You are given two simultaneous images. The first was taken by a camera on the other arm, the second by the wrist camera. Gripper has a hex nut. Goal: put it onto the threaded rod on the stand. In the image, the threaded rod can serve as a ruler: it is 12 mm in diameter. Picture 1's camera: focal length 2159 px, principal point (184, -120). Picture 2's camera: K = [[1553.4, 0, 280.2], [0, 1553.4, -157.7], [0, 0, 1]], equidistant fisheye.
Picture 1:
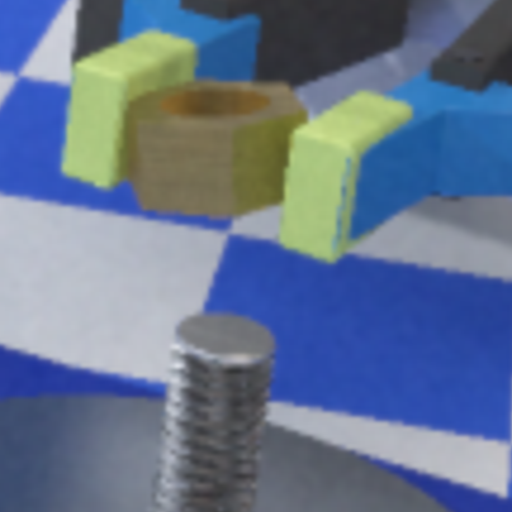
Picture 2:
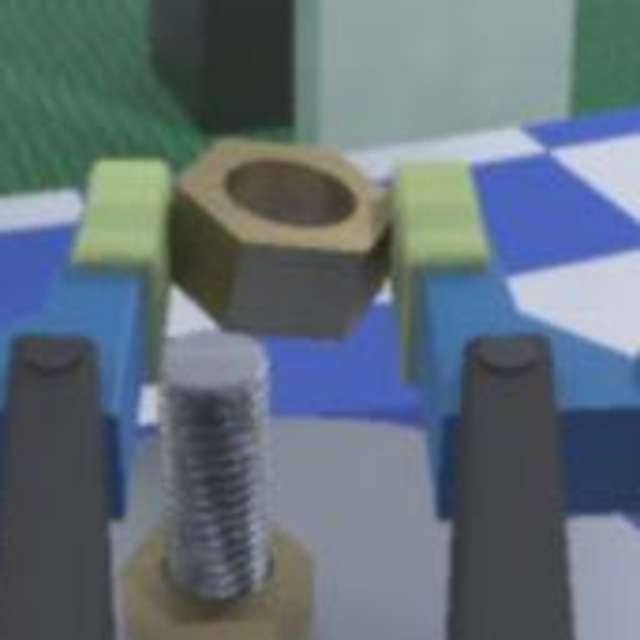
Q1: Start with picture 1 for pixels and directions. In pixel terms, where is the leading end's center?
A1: (217, 189)

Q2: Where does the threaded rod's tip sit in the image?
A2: (225, 334)

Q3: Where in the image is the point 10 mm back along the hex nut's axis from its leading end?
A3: (214, 104)

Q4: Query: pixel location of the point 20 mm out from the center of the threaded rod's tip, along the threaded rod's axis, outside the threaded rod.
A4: (247, 168)

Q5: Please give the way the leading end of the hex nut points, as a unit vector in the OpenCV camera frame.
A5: [0.04, 0.99, 0.16]

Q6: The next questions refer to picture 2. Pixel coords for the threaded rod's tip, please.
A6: (211, 357)

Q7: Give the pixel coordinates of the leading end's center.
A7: (271, 283)

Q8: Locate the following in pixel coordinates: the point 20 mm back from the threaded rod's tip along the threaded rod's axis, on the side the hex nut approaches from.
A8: (207, 191)

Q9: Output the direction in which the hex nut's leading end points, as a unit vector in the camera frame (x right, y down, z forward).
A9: [-0.18, 0.95, 0.27]

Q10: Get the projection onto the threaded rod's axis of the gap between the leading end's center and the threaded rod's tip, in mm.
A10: 13

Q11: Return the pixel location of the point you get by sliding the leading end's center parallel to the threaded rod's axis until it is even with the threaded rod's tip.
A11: (272, 395)

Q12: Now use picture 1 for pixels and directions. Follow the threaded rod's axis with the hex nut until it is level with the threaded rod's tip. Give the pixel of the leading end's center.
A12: (203, 297)

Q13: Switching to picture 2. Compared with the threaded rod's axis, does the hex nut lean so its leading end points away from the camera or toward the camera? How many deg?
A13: 0.7° away

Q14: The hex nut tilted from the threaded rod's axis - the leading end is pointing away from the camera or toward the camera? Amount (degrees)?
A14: 0.7° away

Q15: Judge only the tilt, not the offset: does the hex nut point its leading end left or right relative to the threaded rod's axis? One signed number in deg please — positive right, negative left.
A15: -10.1

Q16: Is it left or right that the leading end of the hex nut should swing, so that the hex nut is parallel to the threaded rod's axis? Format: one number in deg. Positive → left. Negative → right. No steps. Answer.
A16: -10.1

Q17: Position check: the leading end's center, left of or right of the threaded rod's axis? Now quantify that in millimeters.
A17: 6 mm right

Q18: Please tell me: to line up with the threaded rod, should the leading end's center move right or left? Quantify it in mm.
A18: 6 mm left

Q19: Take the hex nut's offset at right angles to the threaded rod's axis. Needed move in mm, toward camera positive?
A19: -7 mm

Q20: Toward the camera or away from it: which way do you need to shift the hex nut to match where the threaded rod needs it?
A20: Away
